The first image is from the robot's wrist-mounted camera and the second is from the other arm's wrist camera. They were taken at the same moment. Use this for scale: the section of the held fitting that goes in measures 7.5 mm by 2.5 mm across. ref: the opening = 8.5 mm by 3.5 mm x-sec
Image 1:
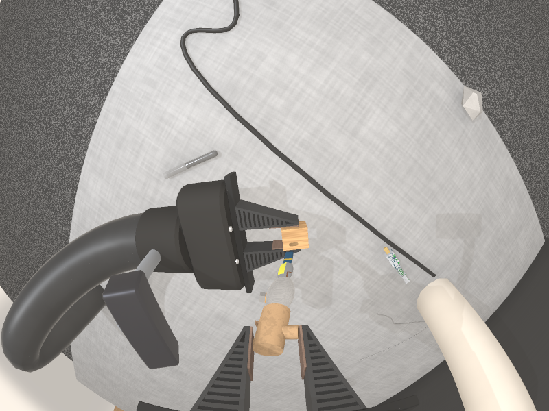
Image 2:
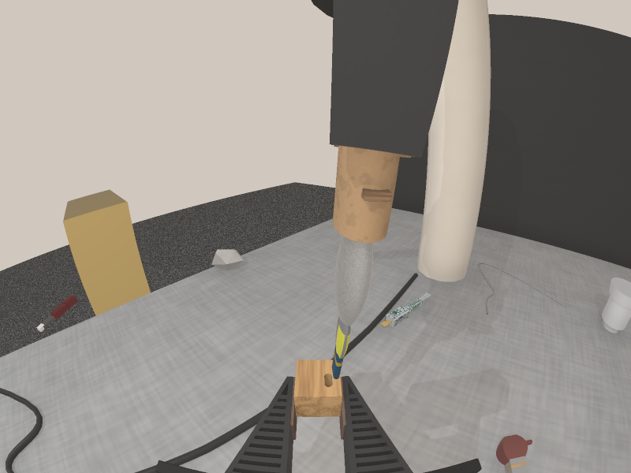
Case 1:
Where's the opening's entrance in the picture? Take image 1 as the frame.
[293, 244]
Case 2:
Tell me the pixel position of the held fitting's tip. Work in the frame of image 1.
[289, 253]
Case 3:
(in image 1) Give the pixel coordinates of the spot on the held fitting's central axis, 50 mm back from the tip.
[280, 291]
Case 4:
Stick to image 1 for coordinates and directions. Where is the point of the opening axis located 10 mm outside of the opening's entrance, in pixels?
[294, 249]
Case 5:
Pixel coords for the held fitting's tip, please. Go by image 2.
[335, 372]
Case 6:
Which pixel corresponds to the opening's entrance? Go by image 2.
[328, 380]
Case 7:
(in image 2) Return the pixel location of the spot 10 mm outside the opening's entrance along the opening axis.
[328, 365]
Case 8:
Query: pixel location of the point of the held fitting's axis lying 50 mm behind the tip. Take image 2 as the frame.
[351, 281]
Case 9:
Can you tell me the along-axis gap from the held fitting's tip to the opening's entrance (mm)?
11 mm
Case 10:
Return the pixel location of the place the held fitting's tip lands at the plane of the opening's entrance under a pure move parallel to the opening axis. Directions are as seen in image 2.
[334, 387]
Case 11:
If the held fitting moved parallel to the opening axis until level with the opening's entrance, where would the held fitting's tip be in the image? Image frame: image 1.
[288, 247]
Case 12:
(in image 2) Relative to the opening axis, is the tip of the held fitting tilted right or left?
left
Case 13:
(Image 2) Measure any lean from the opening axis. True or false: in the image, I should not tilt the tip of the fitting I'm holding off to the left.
True
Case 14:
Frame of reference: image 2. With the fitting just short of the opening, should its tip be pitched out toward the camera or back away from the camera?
Out toward the camera
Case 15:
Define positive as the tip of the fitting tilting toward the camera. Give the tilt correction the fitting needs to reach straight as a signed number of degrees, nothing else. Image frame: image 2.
10
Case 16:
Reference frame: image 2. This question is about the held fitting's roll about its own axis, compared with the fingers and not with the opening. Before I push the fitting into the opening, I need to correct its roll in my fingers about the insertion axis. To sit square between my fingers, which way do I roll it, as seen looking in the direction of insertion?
Clockwise
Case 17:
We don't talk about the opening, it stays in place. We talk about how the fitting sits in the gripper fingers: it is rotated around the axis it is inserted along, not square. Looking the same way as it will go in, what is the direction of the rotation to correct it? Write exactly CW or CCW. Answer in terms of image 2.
CW
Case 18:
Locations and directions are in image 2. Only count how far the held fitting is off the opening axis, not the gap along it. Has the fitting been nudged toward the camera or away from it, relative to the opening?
Toward it
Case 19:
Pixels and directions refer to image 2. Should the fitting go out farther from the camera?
Yes
